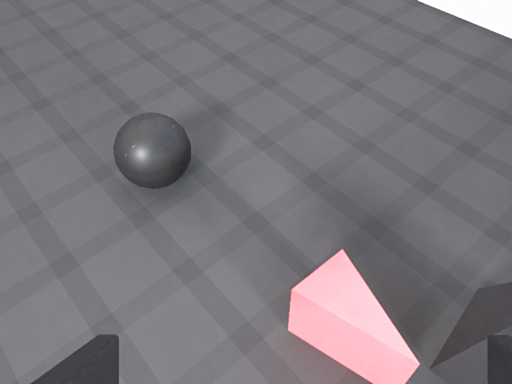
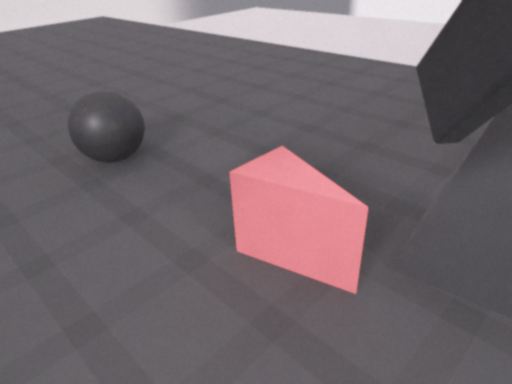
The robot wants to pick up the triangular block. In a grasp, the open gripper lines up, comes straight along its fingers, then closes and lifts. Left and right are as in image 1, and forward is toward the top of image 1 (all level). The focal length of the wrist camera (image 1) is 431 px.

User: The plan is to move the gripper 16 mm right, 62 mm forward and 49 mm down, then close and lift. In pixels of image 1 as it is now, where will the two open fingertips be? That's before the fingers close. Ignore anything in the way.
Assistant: [209, 269] and [434, 269]

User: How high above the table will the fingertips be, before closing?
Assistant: 37 mm

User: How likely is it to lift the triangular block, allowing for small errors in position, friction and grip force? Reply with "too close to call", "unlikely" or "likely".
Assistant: too close to call
